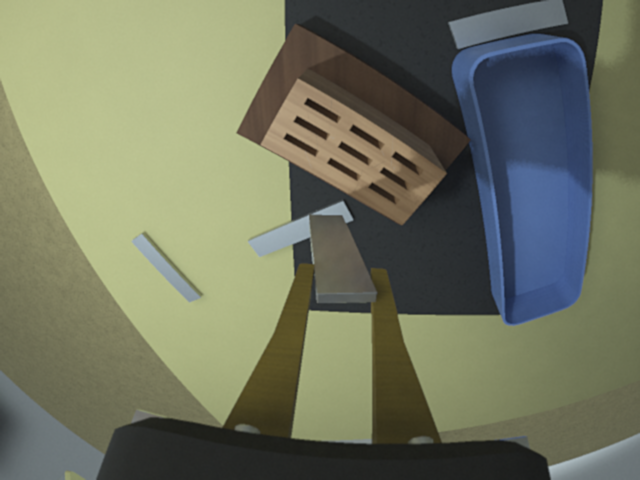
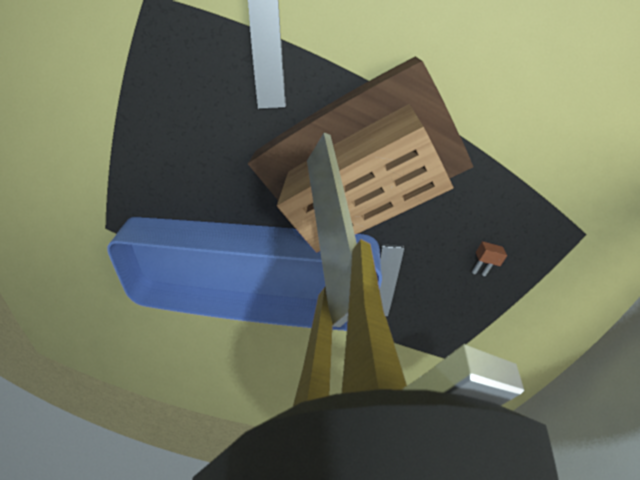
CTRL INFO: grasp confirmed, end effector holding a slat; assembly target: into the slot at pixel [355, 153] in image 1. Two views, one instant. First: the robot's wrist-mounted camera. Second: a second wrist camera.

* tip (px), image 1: [325, 217]
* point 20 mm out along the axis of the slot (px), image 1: [356, 168]
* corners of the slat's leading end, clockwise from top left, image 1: [308, 214], [342, 214], [341, 220], [308, 220]
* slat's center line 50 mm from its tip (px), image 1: [333, 248]
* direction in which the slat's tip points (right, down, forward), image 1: [-0.07, -0.36, 0.93]
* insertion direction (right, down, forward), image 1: [0.07, -0.59, 0.80]
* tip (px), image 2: [318, 147]
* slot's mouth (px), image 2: [368, 197]
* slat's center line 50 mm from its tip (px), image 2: [331, 217]
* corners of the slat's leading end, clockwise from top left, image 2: [323, 132], [330, 134], [313, 162], [306, 160]
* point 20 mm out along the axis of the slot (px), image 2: [369, 216]
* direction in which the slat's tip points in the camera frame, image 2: [-0.12, -0.79, 0.60]
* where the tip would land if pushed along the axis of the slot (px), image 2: [318, 145]
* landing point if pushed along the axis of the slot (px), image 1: [325, 214]
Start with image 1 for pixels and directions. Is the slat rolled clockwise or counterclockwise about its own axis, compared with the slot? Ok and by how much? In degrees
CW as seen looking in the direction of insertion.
counterclockwise, 29°
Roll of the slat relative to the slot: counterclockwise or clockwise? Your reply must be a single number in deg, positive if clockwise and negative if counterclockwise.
-29
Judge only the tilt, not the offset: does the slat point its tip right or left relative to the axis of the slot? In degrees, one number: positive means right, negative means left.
-7
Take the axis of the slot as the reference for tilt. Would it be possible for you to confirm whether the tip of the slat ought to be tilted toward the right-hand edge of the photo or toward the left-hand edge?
It ought to be tilted toward the right-hand edge.
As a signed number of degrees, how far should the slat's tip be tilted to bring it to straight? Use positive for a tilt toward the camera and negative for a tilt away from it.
+16°
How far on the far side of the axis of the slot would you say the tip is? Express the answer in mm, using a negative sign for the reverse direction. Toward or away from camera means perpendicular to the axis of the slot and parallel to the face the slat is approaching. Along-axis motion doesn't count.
39.7
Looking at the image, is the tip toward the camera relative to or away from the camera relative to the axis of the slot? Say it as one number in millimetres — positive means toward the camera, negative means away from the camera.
-39.7
